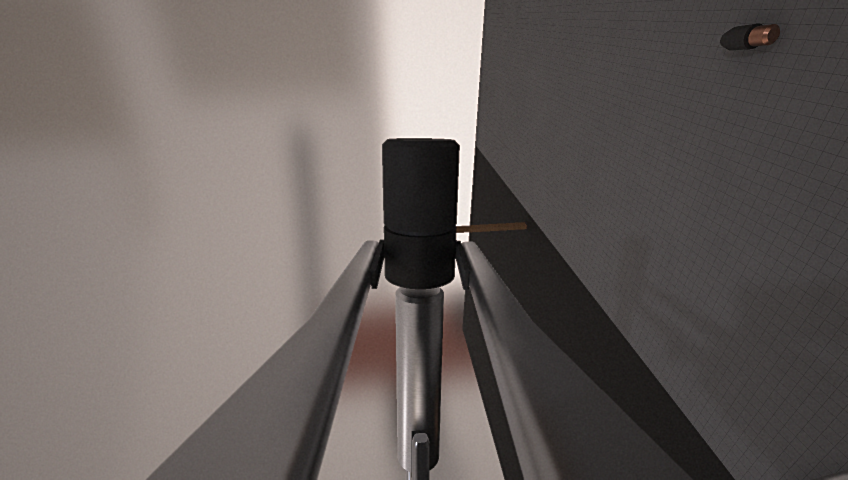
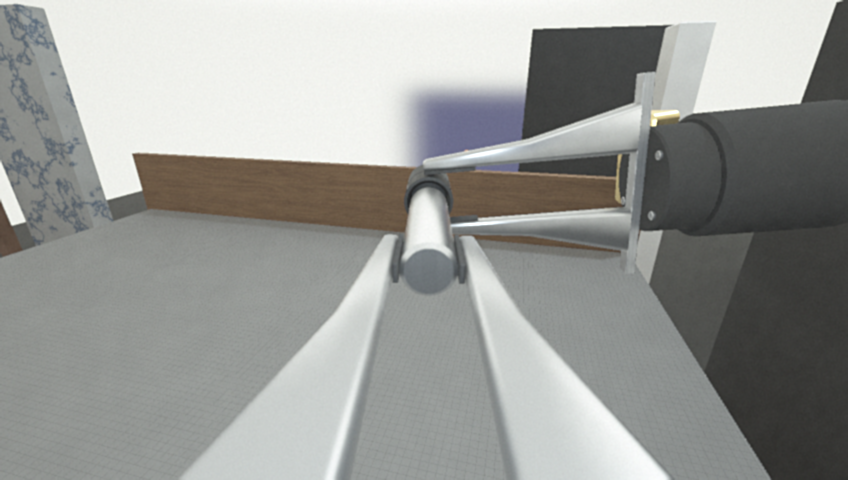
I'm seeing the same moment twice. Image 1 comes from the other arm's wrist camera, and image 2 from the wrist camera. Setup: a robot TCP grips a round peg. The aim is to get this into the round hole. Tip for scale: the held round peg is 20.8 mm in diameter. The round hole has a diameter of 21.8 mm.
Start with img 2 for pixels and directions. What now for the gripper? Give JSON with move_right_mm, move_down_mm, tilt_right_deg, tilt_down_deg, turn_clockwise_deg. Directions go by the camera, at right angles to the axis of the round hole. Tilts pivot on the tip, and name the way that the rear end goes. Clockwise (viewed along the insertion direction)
{"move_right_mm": 0.0, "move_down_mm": 0.0, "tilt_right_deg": 0, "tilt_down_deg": 0, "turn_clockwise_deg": 0}
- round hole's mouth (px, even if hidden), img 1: [419, 274]
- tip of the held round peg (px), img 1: [419, 289]
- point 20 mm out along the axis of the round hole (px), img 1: [419, 317]
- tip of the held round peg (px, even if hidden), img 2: [428, 204]
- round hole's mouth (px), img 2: [428, 201]
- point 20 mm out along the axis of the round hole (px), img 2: [428, 210]
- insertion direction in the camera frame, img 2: [0.01, -0.34, 0.94]
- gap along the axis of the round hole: 0.007 m
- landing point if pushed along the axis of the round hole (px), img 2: [428, 201]
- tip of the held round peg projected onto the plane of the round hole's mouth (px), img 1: [419, 274]
